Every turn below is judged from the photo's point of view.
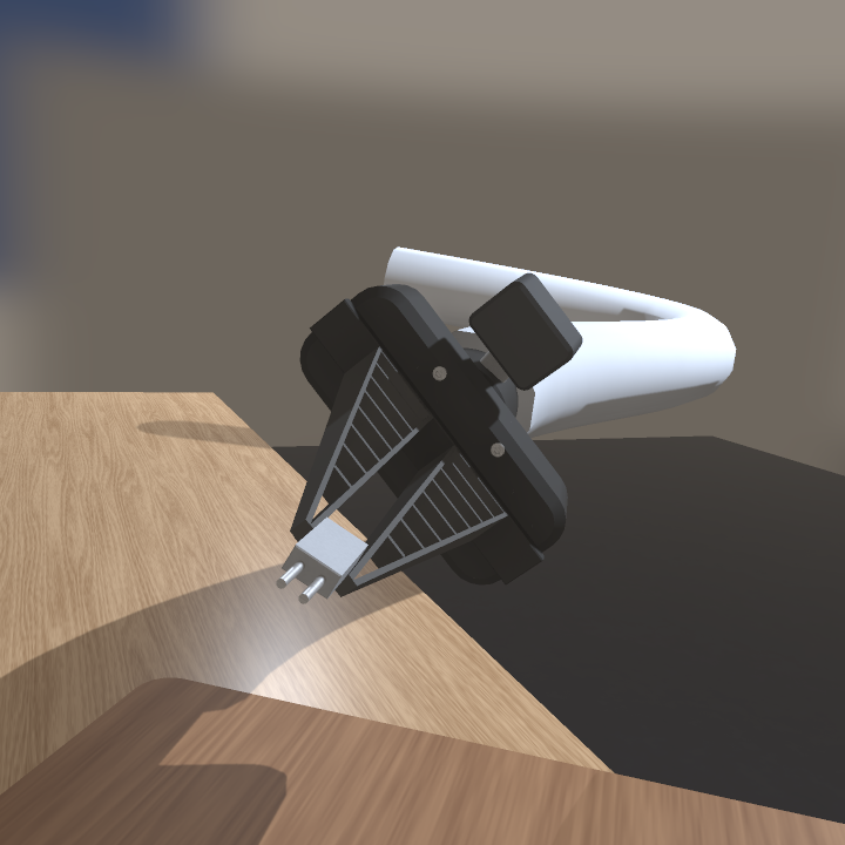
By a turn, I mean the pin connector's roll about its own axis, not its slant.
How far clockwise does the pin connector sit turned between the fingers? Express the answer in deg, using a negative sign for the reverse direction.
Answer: -20
